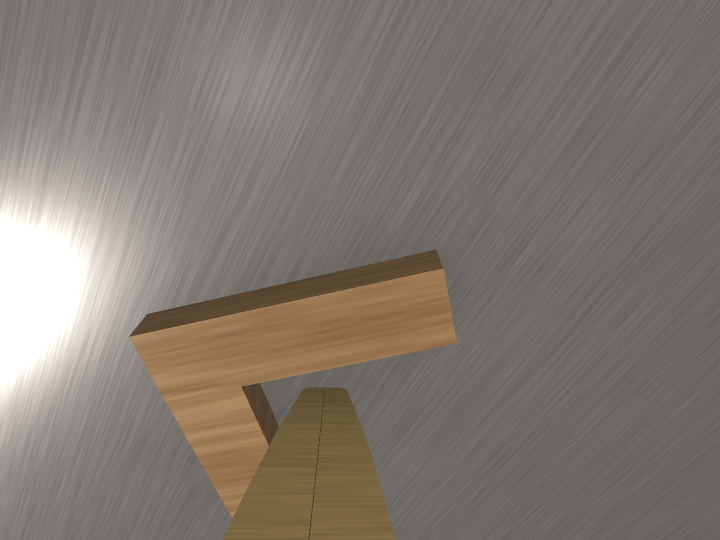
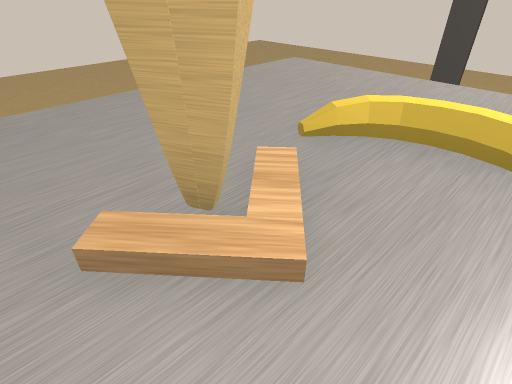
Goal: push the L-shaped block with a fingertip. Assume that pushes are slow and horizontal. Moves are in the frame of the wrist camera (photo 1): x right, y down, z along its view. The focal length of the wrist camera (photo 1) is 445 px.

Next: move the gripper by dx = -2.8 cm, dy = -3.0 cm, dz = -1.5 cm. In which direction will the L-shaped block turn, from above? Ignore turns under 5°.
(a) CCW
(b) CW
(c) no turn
a
